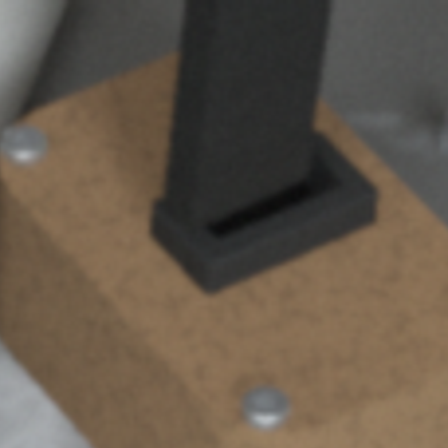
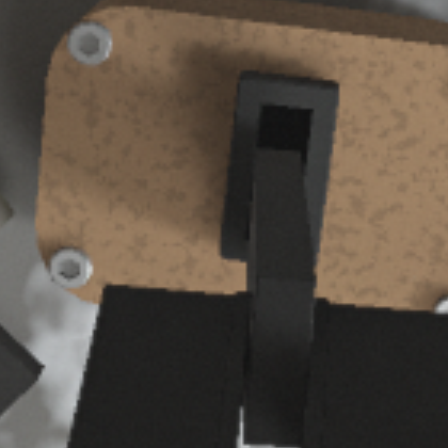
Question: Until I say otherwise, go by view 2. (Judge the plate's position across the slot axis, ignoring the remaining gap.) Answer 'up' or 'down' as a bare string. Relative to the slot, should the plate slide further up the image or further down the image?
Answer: up
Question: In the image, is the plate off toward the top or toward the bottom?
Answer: Bottom
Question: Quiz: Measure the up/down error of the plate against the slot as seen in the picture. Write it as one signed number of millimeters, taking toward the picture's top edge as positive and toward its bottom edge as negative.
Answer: -4.8 mm
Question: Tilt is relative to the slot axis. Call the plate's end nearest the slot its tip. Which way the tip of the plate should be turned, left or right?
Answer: It should be turned to the right.
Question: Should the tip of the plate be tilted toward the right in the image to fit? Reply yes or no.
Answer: yes
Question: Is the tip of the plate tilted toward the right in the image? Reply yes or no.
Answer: no
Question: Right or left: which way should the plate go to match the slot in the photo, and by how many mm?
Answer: Right, 0.7 mm
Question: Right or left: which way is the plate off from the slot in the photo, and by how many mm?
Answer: Left, 0.7 mm
